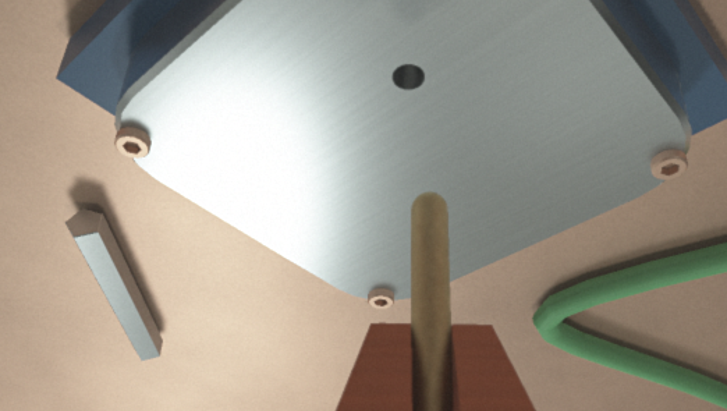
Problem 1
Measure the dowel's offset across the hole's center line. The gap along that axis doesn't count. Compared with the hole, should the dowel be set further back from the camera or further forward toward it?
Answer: Further back
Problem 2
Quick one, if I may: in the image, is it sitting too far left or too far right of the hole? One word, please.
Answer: right
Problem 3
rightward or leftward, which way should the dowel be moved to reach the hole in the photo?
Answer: leftward
